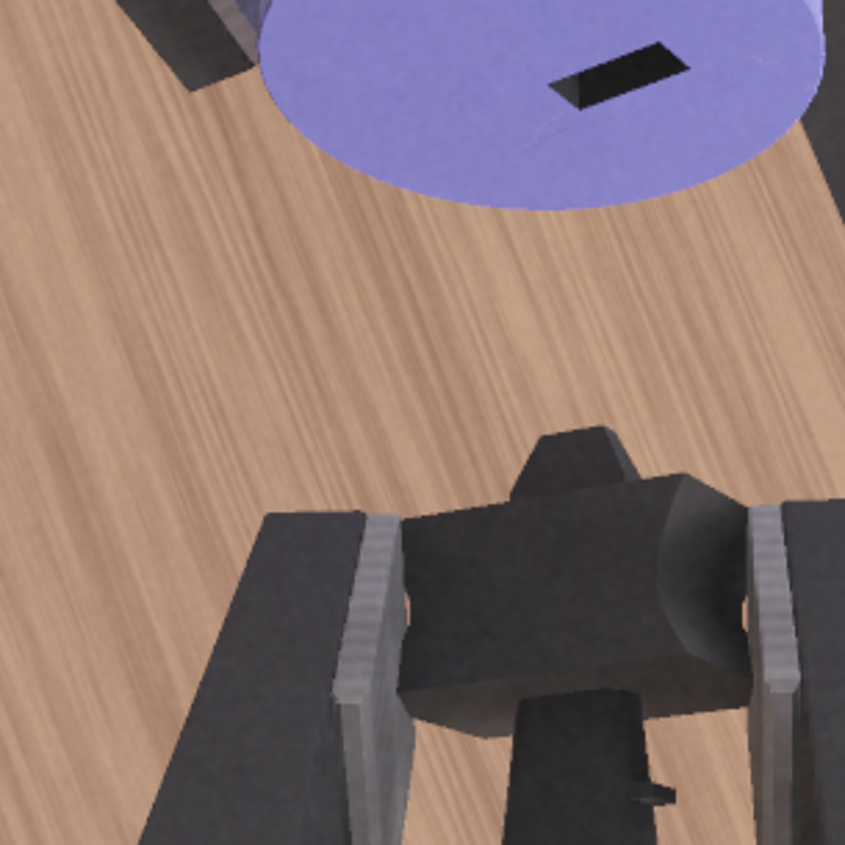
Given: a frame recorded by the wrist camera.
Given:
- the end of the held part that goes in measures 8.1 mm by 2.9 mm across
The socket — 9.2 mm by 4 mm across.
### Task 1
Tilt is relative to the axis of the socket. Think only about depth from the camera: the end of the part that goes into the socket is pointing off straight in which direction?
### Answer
Toward the camera
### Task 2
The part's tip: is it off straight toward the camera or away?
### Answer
Toward, by 7°.
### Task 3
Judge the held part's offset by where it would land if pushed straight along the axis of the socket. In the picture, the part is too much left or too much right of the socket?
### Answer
Too much left
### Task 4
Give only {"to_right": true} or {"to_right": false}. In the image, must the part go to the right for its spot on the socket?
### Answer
{"to_right": true}
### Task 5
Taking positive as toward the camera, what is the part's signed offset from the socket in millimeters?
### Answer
-2.0 mm
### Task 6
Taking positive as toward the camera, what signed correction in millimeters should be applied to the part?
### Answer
+2.0 mm
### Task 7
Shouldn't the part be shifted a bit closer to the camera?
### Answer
Yes
